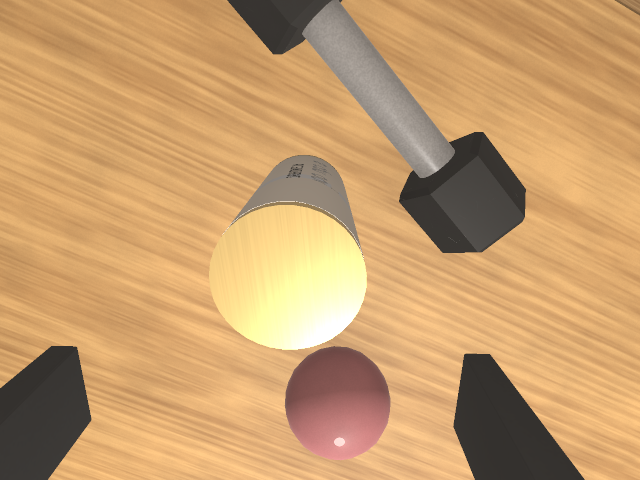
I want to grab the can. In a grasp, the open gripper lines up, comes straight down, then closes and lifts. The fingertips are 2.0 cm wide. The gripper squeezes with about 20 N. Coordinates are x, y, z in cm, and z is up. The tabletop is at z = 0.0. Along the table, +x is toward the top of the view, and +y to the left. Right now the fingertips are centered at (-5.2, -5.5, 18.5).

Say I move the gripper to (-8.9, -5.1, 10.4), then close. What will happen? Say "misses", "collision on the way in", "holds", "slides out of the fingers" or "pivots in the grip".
misses
